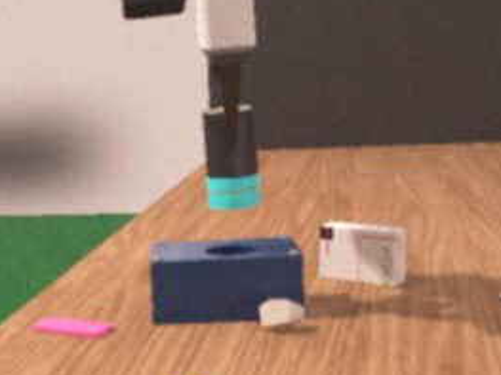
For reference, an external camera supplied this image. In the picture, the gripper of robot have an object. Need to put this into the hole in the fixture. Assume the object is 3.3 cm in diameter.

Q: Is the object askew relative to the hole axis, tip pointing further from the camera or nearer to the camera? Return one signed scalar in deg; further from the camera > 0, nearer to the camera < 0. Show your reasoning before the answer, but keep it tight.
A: If it were straight, the object would be seen about 81° from end-on
It's seen about 79° from end-on
Its upper end leans 81 - 79 = 2° nearer to the camera, so its tip points further from the camera
Final answer: 2
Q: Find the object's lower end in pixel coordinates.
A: x=234, y=204
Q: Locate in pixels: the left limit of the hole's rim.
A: x=204, y=251
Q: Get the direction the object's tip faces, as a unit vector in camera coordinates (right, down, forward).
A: [0.11, 0.95, 0.30]
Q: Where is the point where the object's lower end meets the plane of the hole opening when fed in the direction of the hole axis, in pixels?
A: x=235, y=250
